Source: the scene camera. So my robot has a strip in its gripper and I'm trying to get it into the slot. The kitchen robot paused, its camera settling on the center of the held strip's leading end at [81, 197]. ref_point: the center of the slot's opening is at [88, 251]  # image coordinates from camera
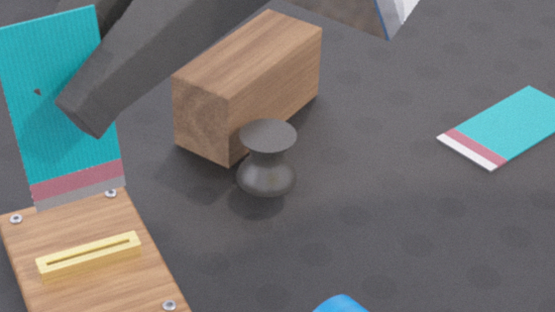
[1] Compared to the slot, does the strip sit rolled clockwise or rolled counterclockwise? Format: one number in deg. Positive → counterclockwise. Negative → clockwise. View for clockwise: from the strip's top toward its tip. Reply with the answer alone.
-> -1

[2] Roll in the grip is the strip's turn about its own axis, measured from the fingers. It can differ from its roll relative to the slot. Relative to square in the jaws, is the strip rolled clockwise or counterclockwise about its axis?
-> clockwise

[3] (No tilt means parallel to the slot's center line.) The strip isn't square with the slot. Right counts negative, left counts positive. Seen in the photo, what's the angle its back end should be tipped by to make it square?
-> -3°

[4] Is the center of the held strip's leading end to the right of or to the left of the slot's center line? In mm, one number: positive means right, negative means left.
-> +0.2

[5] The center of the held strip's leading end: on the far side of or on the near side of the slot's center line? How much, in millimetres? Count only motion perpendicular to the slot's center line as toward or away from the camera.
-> near side, 7.1 mm

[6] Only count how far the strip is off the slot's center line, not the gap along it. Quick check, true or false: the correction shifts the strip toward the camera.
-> False

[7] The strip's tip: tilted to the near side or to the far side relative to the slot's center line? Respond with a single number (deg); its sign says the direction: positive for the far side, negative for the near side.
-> +1

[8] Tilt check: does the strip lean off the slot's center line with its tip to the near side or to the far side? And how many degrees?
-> far side, 1°
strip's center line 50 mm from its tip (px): [48, 47]
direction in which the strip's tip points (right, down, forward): [0.05, 0.74, 0.67]
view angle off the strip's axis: 50°
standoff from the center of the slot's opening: 27.8 mm
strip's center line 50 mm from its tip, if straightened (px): [59, 44]
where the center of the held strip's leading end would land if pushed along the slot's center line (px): [91, 267]
